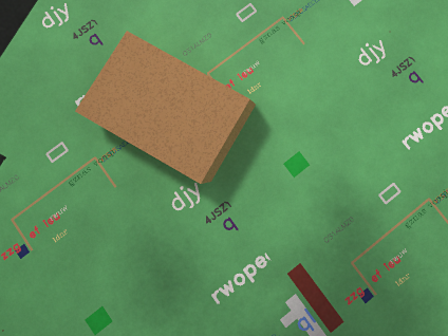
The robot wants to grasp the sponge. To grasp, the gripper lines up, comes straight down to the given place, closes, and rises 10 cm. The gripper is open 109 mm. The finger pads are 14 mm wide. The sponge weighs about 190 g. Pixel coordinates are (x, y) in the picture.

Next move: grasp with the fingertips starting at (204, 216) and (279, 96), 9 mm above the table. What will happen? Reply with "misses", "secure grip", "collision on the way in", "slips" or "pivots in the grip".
misses
